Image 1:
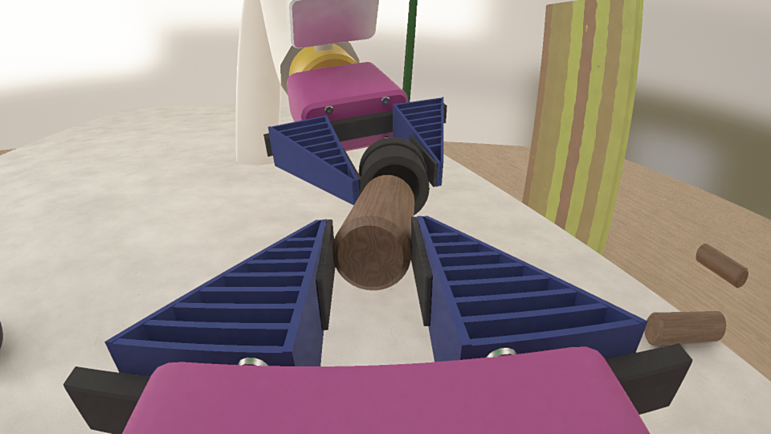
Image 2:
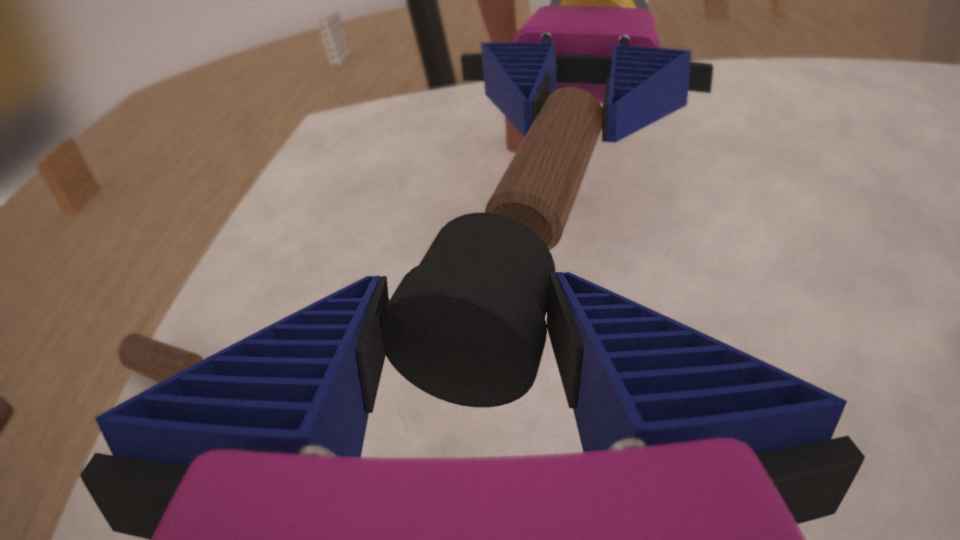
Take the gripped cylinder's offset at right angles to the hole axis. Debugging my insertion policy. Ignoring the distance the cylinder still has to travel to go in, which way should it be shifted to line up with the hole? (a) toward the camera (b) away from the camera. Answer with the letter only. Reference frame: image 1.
b
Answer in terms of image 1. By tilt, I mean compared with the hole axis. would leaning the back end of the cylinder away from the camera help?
yes
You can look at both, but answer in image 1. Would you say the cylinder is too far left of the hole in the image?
Yes
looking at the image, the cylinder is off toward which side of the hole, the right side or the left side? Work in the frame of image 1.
the left side
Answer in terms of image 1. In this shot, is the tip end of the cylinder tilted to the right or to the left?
It's tilted to the right.
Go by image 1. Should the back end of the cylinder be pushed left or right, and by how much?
Right, 5°
